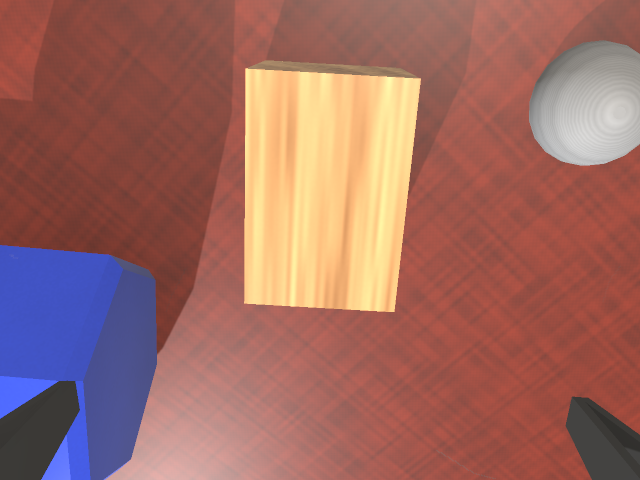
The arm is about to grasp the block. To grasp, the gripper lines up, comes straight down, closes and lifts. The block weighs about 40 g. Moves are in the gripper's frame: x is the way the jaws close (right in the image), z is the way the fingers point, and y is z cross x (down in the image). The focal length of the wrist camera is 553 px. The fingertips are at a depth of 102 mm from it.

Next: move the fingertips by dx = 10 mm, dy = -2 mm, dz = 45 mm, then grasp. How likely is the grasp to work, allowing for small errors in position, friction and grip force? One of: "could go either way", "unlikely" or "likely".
could go either way
